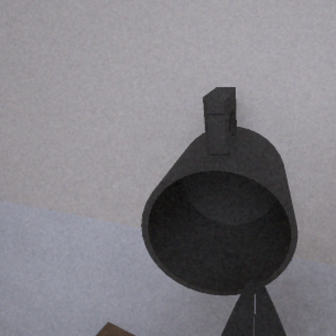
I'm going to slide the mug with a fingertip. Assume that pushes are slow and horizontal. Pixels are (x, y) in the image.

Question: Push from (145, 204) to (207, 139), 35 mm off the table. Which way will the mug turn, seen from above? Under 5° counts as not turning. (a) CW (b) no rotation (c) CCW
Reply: a
